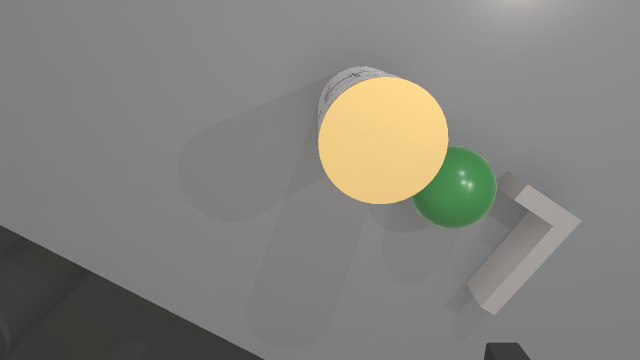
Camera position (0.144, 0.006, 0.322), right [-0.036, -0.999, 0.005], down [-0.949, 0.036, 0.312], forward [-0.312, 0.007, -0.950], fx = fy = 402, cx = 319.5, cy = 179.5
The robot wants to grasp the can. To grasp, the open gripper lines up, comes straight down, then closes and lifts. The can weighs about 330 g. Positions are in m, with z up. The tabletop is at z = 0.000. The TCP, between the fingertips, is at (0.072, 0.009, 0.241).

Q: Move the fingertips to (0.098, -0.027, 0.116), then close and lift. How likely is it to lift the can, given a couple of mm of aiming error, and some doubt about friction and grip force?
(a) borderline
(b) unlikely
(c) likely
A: c
